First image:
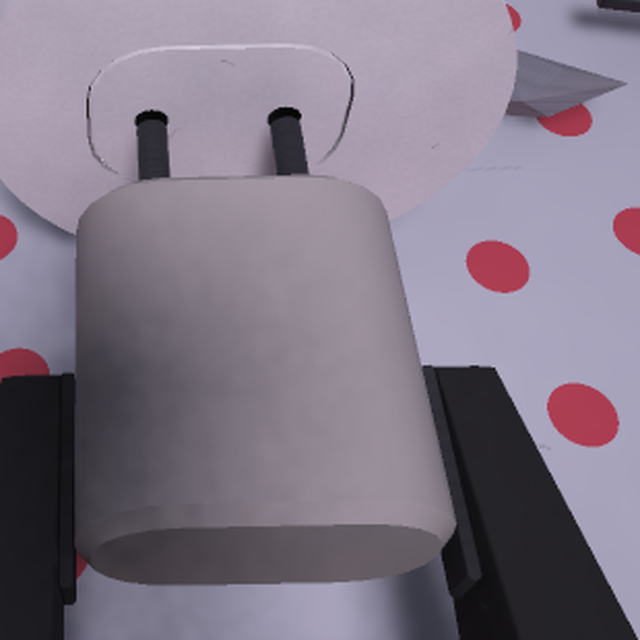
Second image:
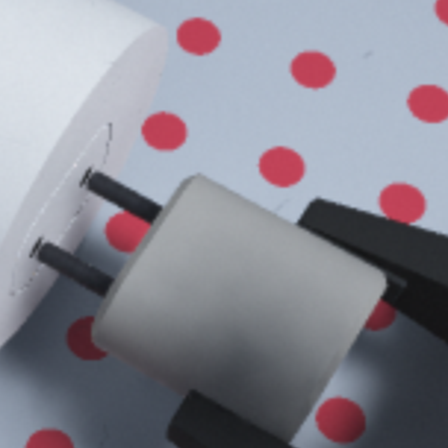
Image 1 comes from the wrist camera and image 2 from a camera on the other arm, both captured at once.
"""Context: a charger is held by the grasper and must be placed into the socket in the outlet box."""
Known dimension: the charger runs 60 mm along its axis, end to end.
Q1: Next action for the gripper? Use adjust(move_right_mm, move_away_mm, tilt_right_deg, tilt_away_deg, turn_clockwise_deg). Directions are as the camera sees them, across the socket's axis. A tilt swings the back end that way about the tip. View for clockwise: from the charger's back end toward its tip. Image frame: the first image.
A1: adjust(0.0, 0.0, 0, 0, 0)

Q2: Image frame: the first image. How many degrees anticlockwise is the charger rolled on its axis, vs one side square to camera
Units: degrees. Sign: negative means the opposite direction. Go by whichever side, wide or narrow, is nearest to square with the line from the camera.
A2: -8

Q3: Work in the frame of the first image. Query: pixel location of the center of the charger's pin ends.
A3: (218, 125)

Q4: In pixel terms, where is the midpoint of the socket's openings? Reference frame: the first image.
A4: (217, 119)

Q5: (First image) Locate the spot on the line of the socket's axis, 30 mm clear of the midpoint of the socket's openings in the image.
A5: (236, 301)

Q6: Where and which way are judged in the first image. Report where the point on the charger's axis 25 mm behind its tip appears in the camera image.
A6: (234, 274)

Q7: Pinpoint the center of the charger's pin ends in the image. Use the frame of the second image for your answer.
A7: (66, 214)

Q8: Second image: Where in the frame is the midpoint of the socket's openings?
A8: (61, 211)

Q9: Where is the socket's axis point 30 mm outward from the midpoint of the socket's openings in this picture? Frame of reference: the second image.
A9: (192, 285)

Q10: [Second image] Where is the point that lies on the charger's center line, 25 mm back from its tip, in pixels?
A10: (175, 275)

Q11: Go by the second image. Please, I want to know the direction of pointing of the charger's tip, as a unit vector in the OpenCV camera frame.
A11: [-0.83, -0.51, 0.21]

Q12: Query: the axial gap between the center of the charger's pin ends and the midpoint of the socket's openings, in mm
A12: 1.1 mm

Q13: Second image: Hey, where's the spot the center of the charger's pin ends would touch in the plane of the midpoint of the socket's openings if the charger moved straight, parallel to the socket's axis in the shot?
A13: (61, 211)

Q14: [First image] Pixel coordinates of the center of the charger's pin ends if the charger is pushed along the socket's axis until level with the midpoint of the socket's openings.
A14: (217, 119)
